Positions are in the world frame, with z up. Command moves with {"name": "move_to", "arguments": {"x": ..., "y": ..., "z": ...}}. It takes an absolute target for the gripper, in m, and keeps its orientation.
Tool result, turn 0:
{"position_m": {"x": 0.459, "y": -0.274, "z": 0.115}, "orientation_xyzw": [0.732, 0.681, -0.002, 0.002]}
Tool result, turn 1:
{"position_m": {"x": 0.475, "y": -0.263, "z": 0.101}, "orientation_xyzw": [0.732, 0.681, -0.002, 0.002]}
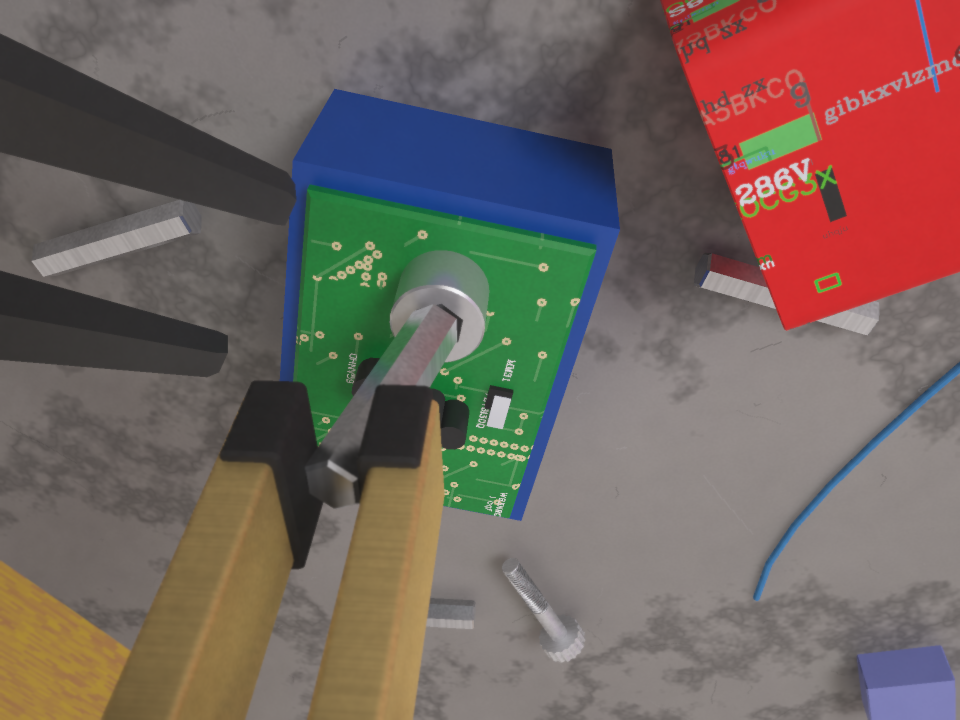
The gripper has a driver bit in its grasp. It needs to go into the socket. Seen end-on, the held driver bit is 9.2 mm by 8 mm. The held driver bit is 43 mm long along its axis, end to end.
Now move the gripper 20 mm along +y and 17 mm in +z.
{"name": "move_to", "arguments": {"x": 0.475, "y": -0.243, "z": 0.118}}

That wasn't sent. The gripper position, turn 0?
{"x": 0.459, "y": -0.274, "z": 0.115}

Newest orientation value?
[0.732, 0.681, -0.002, 0.002]

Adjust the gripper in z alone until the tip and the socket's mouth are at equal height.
{"name": "move_to", "arguments": {"x": 0.475, "y": -0.263, "z": 0.098}}
